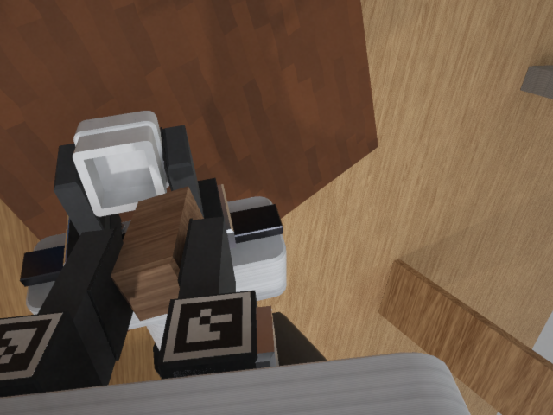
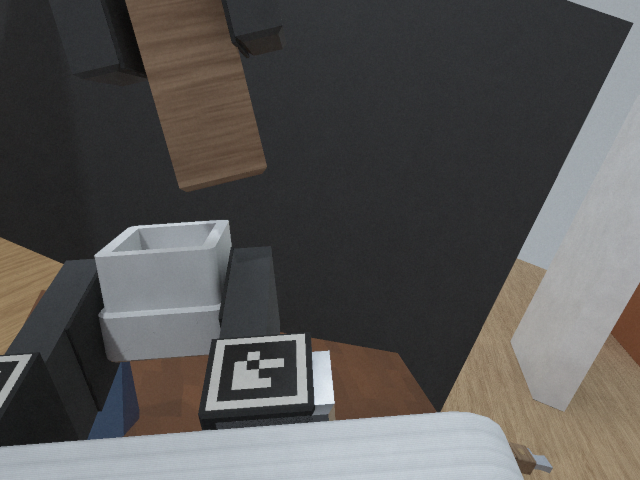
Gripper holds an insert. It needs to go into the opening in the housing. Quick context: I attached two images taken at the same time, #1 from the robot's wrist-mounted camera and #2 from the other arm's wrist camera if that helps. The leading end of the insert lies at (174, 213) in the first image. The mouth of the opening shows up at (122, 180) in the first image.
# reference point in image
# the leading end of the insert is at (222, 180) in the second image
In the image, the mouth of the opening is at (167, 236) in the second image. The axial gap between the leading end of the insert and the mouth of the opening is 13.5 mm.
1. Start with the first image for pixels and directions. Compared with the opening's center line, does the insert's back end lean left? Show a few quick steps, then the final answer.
Tip at (174, 213)
30 mm back along its center line: (160, 271)
If it were straight, that would be at (178, 273)
The difference has a component of 18.2 px left
At about 3.75 px/mm, that's 18.2 / 3.75 = 4.9 mm
Its back end leans asin(4.9 / 30) = 9° that way, so its tip points right
Answer: yes
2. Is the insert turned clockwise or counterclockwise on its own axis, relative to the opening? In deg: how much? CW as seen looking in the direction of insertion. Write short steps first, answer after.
Across its tip, its midline runs from (153, 220) to (195, 207)
Matched to the opening, that would run from (152, 216) to (197, 211)
So it's rolled about 12° counterclockwise
Answer: counterclockwise, 12°
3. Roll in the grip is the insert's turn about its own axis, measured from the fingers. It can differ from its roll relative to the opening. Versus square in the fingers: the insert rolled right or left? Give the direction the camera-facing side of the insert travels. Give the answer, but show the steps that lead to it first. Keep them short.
Across its tip, its midline runs from (153, 220) to (195, 207)
Square in the fingers, that would run from (152, 216) to (197, 211)
So it's rolled about 12° left
Answer: left
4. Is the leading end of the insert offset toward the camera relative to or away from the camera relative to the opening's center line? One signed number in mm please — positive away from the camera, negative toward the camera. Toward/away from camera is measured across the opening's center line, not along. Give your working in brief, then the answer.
The first image: tip at (174, 213), opening at (122, 180)
The second image: tip at (222, 180), opening at (167, 236)
Let g be the gap along the axis, d the offset away from the first image's camera, and s the offset to the right in the first image
s ≈ 17.2 mm
In the first image it looks 8.7 mm out along the axis: 0.49 g + 0.87 d - 0.09 s = 8.7
In the second image it looks 10.0 mm out along the axis: 0.97 g - 0.21 d - 0.13 s = 10.0
Solving: g = 13.5 mm, d = 4.2 mm
Answer: 4.2
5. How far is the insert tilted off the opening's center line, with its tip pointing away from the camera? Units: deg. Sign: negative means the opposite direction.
1
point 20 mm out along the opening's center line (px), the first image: (118, 212)
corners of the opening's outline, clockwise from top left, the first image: (83, 159), (144, 149), (157, 198), (101, 208)
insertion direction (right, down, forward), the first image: [-0.22, -0.54, 0.81]
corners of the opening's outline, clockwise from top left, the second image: (110, 252), (138, 228), (216, 223), (202, 245)
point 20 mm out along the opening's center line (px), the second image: (154, 149)
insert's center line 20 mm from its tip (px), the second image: (196, 82)
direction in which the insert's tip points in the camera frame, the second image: [0.22, 0.95, 0.23]
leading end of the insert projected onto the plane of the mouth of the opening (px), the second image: (230, 242)
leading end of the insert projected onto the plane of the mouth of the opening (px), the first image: (173, 192)
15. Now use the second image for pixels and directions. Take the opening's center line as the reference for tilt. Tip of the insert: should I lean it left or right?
Left.
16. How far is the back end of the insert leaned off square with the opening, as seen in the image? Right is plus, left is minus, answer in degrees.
-8°
